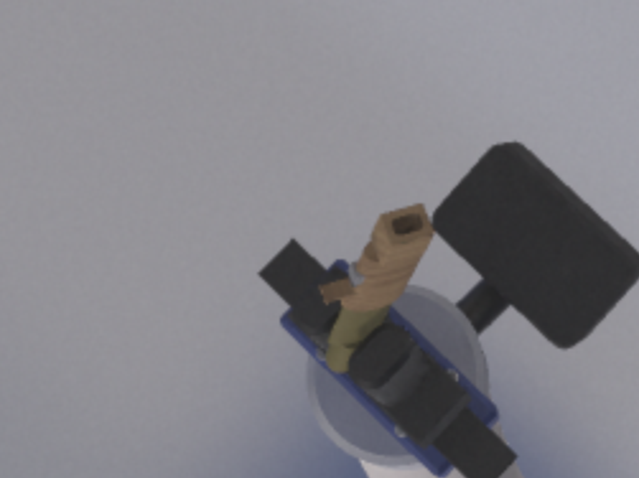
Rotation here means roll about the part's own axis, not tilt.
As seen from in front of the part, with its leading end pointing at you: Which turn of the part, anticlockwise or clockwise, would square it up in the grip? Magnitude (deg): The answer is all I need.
26° anticlockwise
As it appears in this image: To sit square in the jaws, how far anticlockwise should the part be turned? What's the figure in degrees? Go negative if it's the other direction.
+26
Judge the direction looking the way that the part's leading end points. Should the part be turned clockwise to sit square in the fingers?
yes
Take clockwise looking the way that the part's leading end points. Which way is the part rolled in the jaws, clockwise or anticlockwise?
anticlockwise
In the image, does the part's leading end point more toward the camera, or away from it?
toward
